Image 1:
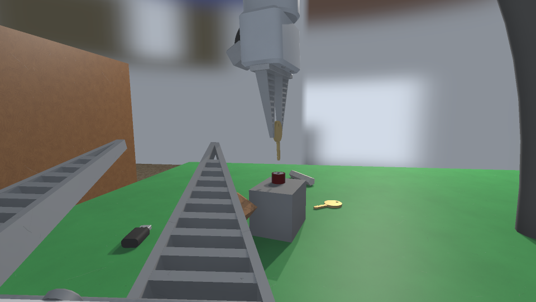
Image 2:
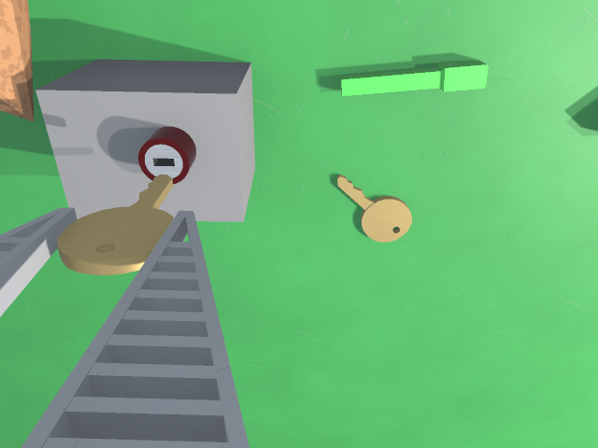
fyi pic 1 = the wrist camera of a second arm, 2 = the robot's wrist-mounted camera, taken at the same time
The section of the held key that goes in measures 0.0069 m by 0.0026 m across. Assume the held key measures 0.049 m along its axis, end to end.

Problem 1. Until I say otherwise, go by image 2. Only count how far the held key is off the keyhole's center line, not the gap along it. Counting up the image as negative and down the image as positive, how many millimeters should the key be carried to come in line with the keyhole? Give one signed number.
+1 mm

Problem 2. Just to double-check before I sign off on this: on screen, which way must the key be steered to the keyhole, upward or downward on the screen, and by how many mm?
Downward, 1 mm

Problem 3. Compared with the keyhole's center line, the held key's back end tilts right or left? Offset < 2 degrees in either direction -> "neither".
neither

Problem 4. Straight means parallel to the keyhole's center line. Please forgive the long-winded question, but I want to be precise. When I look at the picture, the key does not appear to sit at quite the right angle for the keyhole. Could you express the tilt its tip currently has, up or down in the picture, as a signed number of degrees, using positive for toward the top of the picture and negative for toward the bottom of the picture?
-1.9°

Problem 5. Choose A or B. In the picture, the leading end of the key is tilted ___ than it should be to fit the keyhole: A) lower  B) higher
A

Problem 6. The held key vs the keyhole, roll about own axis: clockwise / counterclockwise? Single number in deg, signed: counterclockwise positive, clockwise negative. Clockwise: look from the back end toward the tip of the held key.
0.0
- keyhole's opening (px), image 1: x=278, y=173
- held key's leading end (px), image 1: x=278, y=160
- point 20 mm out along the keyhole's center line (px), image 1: x=278, y=157
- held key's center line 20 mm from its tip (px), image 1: x=278, y=144
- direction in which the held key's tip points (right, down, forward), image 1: [0.04, 0.99, 0.14]
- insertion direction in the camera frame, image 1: [0.00, 0.99, 0.13]
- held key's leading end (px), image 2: x=164, y=178
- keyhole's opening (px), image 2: x=163, y=162
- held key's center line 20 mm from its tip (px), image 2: x=142, y=207
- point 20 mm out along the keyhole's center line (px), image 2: x=146, y=188
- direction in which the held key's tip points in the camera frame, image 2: [0.01, -0.49, 0.87]
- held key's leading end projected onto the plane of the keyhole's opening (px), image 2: x=176, y=159
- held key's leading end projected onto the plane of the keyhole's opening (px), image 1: x=278, y=172

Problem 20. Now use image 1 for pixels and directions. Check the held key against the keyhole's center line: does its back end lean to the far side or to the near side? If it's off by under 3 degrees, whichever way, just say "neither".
neither
